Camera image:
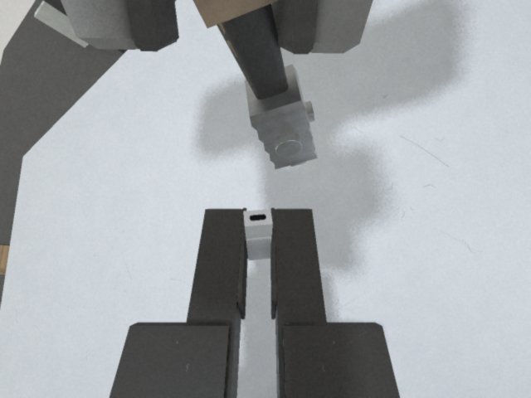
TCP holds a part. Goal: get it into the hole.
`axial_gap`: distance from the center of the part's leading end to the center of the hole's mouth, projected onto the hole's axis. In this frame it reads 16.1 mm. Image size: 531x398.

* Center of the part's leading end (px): [298, 162]
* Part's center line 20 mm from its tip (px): [273, 94]
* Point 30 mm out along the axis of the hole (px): [255, 123]
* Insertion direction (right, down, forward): [-0.01, 0.55, 0.84]
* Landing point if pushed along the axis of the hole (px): [291, 204]
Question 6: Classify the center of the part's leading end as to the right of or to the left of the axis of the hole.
Right
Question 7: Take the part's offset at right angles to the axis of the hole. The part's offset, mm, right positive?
8 mm
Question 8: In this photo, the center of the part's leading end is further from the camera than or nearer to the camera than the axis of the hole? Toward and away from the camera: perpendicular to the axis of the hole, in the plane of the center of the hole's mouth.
Further
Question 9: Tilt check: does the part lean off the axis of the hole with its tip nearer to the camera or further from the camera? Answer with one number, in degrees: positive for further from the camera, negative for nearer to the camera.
+12
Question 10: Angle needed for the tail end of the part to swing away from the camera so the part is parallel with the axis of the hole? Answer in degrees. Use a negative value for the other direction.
+12
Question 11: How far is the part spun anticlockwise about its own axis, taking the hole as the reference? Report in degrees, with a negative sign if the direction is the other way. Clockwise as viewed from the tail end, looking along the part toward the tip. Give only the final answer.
0
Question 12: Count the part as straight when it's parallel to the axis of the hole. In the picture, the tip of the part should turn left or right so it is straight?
left
